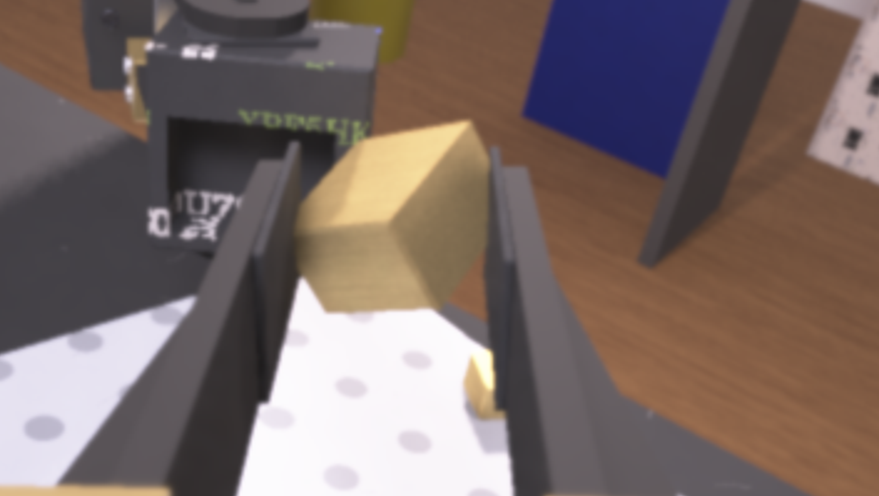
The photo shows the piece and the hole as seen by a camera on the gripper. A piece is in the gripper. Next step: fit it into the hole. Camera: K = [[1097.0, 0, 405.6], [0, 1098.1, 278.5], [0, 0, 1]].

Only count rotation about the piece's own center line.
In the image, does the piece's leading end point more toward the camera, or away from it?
Away

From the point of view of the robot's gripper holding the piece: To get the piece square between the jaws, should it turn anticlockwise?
No

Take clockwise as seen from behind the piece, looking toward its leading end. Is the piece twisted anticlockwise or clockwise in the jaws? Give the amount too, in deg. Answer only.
30° anticlockwise

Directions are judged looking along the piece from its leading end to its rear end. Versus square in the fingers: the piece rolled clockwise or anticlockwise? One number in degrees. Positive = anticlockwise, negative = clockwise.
-30

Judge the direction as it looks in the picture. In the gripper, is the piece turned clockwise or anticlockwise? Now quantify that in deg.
30° anticlockwise
